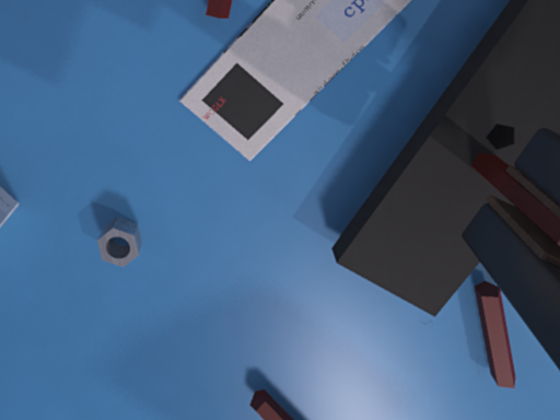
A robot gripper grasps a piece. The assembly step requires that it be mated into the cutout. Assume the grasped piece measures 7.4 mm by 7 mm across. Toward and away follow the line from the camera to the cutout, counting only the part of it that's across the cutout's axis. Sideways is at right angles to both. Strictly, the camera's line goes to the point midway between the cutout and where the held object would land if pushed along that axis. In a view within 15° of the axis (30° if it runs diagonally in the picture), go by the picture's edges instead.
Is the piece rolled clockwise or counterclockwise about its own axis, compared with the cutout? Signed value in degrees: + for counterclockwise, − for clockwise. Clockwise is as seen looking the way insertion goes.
3.7
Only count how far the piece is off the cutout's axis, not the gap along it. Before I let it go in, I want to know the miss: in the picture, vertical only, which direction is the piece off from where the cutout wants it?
Down
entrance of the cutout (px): x=501, y=136
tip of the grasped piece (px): x=484, y=163
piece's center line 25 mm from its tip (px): x=543, y=213
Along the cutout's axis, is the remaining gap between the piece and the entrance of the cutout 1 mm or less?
yes
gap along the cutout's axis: 0.2 mm
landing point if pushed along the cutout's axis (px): x=484, y=163
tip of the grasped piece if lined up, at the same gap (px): x=501, y=136
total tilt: 0.0 deg
